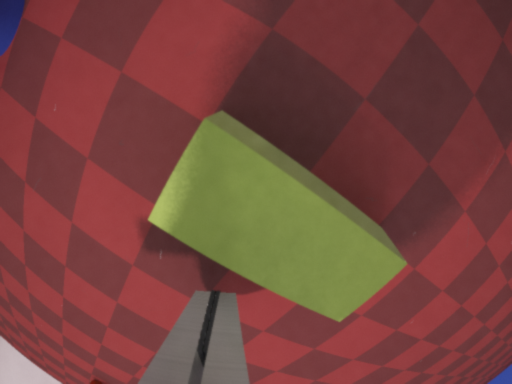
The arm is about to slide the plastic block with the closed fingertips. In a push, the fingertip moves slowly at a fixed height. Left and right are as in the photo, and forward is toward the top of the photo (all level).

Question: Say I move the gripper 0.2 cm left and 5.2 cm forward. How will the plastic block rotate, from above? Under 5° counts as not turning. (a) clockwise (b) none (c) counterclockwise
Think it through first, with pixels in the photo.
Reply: The push goes from (217, 301) to (201, 198).
In the photo, it goes mostly up.
The center of mass is at (287, 227). Projected to the push's height, it's at (287, 222).
The push's line passes left of the center of mass.
Pushing up, left of the center of mass, turns it clockwise.
Answer: a
